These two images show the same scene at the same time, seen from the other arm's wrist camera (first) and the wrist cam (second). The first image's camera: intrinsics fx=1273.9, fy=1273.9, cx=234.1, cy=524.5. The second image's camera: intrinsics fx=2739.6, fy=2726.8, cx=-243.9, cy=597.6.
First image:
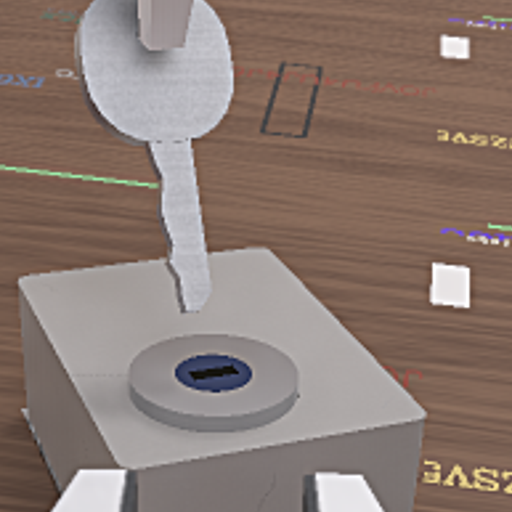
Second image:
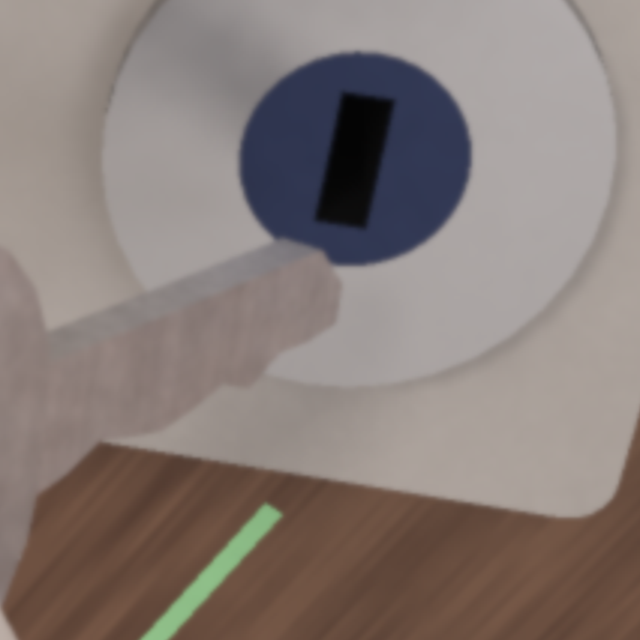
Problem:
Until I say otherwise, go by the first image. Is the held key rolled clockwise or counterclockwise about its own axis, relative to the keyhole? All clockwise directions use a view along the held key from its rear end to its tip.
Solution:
counterclockwise
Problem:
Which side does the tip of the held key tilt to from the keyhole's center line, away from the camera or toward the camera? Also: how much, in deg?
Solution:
toward, 31.4°
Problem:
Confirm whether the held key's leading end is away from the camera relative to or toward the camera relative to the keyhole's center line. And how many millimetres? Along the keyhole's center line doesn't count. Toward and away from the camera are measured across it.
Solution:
toward, 0.2 mm
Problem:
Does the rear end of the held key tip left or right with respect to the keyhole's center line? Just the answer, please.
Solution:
left
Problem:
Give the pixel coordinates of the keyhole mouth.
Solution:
(213, 372)
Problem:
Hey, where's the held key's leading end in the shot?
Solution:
(190, 312)
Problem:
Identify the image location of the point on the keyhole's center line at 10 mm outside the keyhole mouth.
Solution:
(214, 322)
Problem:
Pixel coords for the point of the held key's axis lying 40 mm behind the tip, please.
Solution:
(157, 79)
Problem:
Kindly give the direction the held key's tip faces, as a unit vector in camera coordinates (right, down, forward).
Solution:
[0.14, 0.99, 0.07]
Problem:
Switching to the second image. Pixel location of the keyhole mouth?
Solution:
(354, 161)
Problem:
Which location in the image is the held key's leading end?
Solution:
(320, 297)
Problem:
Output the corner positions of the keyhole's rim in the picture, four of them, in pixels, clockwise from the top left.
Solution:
(341, 91), (395, 99), (366, 229), (313, 221)
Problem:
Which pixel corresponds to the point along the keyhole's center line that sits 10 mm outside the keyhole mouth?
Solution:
(355, 223)
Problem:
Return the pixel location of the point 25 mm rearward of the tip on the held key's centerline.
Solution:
(62, 408)
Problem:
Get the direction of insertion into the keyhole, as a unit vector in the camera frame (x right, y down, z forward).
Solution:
[0.18, -0.50, 0.85]
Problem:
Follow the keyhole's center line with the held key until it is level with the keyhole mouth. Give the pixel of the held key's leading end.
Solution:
(320, 219)
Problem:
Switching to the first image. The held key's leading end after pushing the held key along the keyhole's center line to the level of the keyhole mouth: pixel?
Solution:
(189, 373)
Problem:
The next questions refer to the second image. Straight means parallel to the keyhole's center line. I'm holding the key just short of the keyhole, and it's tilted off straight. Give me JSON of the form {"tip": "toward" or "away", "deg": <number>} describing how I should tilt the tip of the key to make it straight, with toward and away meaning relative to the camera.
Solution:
{"tip": "toward", "deg": 9.0}
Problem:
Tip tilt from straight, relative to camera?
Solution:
9.0° away from the camera.
